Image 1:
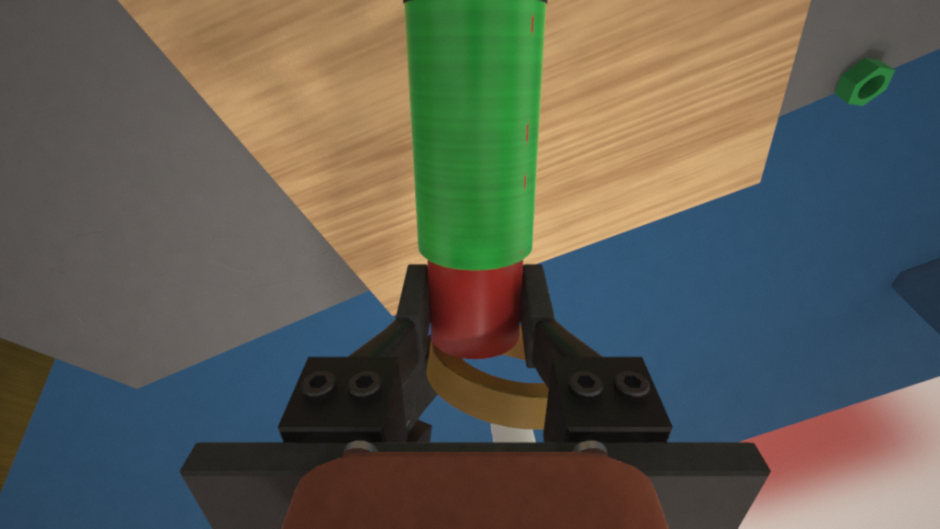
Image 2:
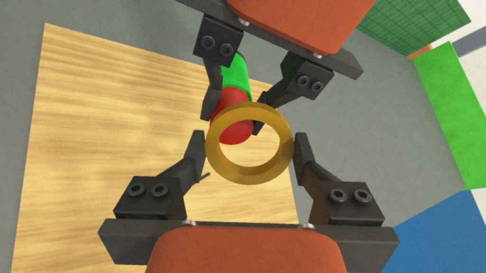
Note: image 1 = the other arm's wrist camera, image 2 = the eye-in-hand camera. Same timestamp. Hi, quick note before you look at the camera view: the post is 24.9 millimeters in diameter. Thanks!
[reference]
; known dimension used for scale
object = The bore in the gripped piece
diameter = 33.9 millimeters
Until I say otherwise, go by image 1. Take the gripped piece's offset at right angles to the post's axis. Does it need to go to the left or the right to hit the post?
left
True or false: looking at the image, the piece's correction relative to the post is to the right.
False
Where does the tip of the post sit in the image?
(475, 332)
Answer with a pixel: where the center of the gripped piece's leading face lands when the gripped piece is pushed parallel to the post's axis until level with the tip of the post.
(512, 332)
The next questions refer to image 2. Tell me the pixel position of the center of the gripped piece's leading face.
(249, 141)
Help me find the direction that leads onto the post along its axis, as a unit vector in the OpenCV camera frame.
[-0.07, -0.64, 0.76]
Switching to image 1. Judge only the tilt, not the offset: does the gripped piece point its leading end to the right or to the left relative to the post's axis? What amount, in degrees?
Right, 9 degrees
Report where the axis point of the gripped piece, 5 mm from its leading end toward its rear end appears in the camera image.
(508, 367)
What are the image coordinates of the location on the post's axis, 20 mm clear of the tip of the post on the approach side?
(475, 389)
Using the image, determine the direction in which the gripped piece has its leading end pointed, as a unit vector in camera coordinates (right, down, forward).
[0.17, -0.95, -0.26]
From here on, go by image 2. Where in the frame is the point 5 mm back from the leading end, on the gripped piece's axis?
(249, 145)
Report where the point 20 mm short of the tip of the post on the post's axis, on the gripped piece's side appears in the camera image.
(232, 152)
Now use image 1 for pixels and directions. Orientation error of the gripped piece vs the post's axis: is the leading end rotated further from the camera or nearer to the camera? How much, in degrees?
Further, 10 degrees
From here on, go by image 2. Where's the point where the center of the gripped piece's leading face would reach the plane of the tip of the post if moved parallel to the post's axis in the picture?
(248, 133)
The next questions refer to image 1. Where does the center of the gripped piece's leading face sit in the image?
(511, 352)
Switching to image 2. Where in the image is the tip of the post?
(231, 128)
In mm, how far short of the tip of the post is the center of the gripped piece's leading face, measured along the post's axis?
6.8 mm
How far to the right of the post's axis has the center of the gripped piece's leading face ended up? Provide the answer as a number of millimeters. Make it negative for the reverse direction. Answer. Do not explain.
9.3
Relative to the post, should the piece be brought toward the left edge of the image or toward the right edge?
It should be brought toward the left edge.
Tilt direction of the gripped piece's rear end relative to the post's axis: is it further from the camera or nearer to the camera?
Nearer
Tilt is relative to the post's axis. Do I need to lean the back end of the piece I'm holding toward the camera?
No.
